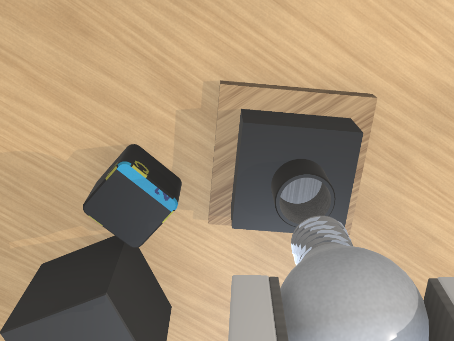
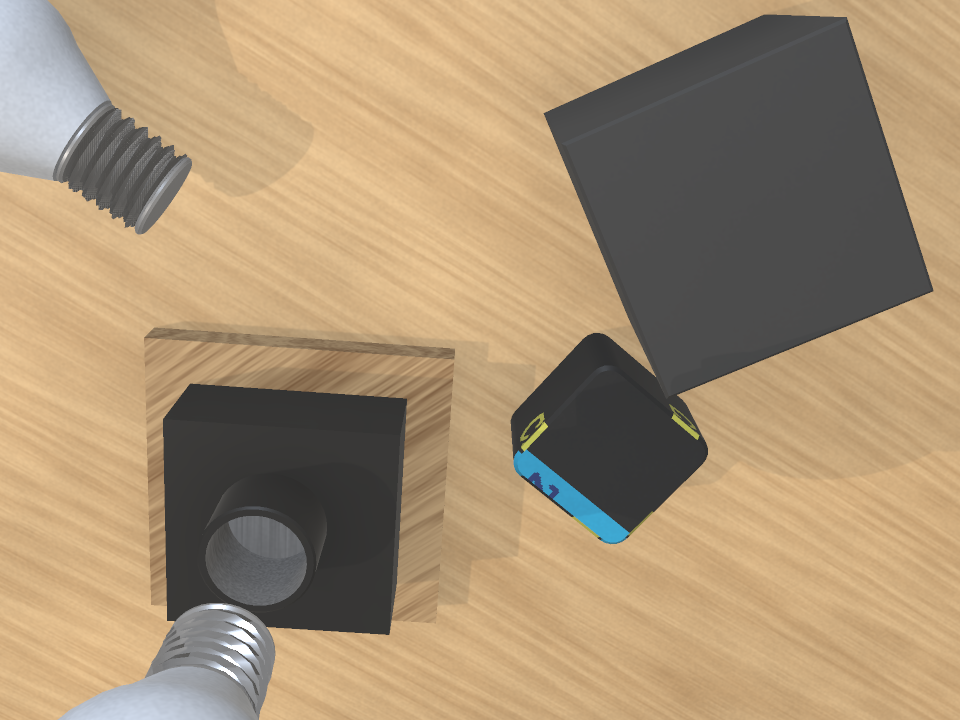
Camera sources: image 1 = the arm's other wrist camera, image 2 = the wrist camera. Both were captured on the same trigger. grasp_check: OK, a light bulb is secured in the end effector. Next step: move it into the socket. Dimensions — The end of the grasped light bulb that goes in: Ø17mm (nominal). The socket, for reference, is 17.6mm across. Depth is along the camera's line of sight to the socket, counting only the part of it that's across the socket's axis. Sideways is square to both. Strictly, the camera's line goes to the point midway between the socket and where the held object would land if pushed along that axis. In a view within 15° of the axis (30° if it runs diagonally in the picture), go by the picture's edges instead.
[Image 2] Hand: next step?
It's lined up and straight, so slide it straight in.

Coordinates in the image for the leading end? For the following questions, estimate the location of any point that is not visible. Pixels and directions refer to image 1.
(318, 239)

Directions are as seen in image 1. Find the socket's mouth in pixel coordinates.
(305, 201)

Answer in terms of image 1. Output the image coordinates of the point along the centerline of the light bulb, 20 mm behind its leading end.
(332, 278)

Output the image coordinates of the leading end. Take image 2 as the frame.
(221, 648)

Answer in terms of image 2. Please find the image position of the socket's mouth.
(256, 561)

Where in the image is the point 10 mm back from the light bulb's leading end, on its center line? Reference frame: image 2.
(205, 688)

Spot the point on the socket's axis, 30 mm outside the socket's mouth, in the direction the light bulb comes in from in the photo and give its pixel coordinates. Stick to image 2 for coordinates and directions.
(215, 661)

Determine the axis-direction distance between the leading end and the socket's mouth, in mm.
26.6 mm

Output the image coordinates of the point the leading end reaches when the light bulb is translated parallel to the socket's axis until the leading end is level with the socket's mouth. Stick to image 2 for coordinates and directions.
(256, 561)

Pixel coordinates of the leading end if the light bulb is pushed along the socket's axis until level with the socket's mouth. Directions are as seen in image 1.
(304, 201)
